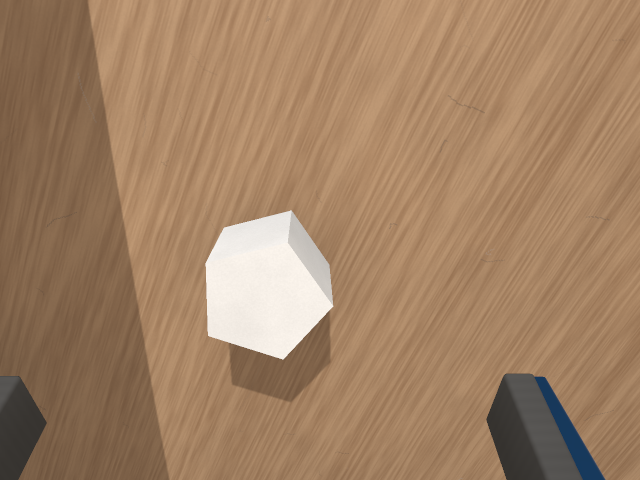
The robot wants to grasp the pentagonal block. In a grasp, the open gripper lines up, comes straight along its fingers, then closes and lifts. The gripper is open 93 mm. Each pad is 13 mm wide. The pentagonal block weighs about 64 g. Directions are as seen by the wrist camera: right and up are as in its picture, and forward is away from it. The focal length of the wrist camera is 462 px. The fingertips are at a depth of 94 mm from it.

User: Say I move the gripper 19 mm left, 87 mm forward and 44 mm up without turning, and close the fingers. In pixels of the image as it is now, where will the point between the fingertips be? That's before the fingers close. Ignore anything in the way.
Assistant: (243, 210)

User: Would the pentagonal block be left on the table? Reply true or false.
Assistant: true

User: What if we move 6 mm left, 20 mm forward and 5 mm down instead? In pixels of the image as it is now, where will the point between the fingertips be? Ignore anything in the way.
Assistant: (251, 390)
